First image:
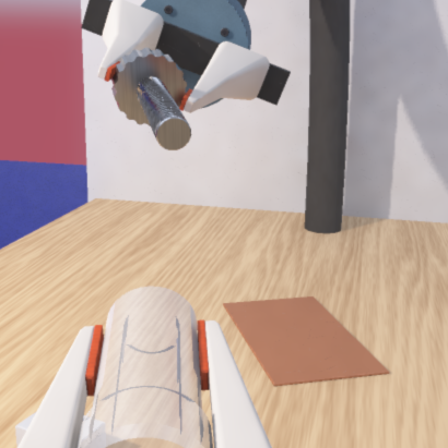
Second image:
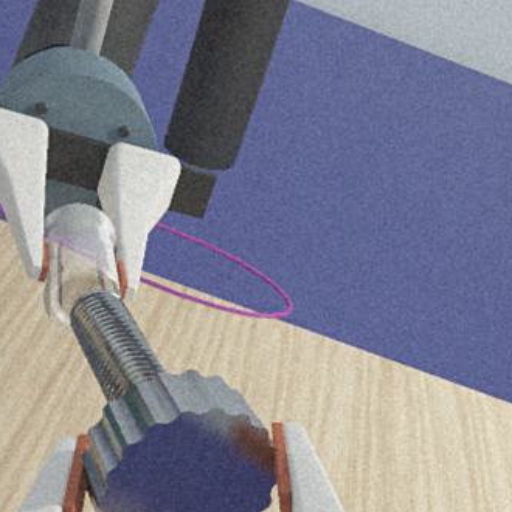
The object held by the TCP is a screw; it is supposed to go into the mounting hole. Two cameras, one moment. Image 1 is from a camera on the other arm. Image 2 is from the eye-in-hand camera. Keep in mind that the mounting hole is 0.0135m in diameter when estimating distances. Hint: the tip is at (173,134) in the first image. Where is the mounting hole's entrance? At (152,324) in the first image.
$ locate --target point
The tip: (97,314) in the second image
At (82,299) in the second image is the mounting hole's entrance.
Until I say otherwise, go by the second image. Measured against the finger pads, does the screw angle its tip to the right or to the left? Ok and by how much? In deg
left, 19°

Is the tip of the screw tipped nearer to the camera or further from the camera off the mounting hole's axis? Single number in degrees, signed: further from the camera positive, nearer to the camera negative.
0

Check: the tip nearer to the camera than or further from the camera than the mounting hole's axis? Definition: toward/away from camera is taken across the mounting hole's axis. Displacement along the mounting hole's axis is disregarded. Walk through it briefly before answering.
The second image: tip at (97,314), mounting hole at (82,299)
The first image: tip at (173,134), mounting hole at (152,324)
Let g be the gap along the axis, d the offset away from the second image's camera, and s the offset to the right in the second image
s ≈ 3.2 mm
In the second image it looks 3.2 mm out along the axis: 0.43 g + 0.9 d - 0.01 s = 3.2
In the first image it looks 60.5 mm out along the axis: 0.56 g - 0.8 d + 0.21 s = 60.5
Solving: g = 66.5 mm, d = -28.2 mm
Final answer: nearer

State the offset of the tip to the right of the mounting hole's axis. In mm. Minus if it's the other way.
+3.2

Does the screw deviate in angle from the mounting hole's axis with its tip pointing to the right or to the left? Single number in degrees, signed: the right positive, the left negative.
-10

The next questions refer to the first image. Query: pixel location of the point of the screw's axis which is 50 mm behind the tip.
(151,91)

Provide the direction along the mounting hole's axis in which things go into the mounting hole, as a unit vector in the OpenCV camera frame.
[0.06, 0.41, -0.91]

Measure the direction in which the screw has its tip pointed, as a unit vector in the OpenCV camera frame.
[0.23, 0.44, -0.87]

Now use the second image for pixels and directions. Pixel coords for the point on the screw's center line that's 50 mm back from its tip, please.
(168,444)

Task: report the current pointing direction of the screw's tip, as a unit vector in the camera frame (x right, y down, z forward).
[-0.40, -0.39, 0.83]

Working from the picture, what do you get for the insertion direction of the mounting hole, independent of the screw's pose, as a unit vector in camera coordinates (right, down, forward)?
[-0.23, -0.40, 0.89]

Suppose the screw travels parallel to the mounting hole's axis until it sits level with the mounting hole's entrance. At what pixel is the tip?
(85,206)

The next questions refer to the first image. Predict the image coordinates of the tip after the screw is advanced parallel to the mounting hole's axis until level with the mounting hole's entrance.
(174,220)

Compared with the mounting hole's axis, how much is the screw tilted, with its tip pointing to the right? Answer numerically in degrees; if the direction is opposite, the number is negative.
+10

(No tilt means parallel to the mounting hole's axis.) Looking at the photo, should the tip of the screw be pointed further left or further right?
It should be pointed further left.
